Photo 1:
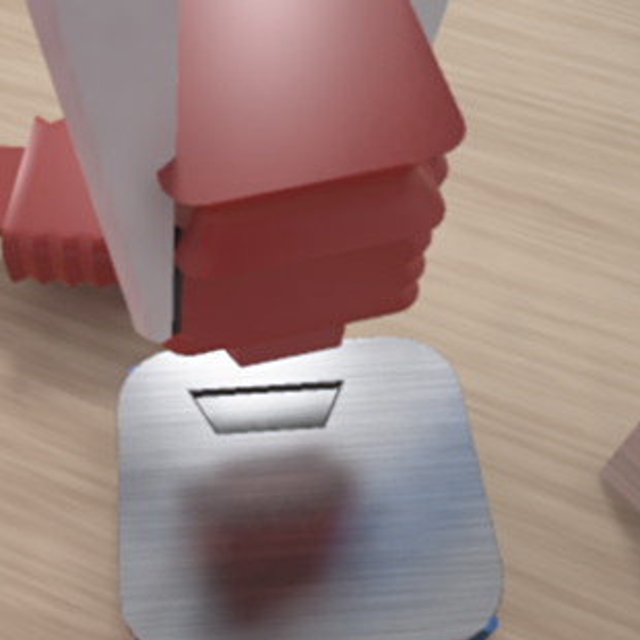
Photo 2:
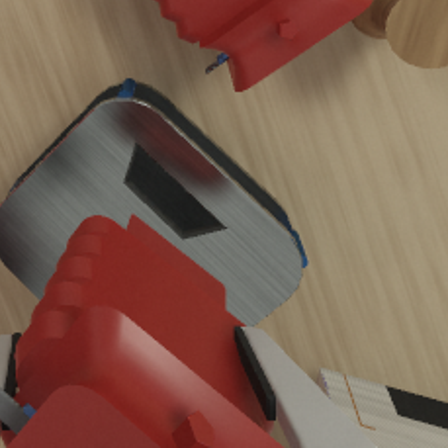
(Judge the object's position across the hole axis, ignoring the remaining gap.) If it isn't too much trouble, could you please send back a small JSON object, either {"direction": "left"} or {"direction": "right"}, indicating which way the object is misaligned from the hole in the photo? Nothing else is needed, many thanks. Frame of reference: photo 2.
{"direction": "right"}

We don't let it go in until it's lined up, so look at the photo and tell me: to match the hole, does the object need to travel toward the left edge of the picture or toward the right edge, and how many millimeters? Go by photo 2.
Toward the left edge, 2.3 mm

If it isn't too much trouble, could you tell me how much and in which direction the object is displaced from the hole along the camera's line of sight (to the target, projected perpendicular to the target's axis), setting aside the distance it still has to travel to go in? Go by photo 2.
2.4 mm away from the camera

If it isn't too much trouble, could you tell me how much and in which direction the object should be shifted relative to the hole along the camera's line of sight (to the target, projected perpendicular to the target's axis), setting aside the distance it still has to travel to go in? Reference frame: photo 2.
2.4 mm toward the camera

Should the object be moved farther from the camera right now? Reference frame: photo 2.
No

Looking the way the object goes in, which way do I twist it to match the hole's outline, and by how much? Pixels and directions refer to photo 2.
Clockwise, 8°

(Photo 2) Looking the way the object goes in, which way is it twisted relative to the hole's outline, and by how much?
Counterclockwise, 8°

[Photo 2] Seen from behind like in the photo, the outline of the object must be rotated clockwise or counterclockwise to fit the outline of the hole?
clockwise

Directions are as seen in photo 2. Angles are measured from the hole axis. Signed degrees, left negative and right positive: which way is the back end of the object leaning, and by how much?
-4°

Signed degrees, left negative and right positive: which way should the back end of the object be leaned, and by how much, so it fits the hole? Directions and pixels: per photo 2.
+4°
